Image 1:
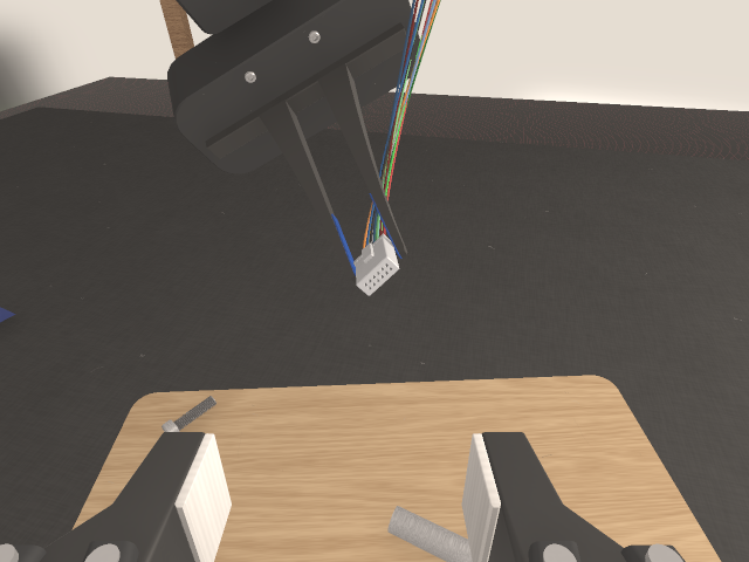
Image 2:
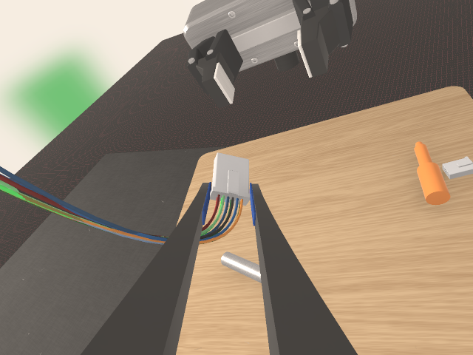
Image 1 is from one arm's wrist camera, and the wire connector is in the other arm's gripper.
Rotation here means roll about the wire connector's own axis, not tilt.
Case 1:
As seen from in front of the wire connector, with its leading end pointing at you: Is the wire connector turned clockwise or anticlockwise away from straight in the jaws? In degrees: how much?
Anticlockwise, 17°
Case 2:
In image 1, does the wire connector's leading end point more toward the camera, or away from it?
Toward
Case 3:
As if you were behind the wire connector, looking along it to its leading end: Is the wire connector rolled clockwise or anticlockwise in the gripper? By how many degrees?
Clockwise, 17°
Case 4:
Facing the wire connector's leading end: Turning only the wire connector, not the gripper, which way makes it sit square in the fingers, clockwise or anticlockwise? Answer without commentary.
Clockwise
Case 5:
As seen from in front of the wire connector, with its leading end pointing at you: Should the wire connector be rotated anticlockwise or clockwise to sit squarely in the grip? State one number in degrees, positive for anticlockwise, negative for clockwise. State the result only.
-17
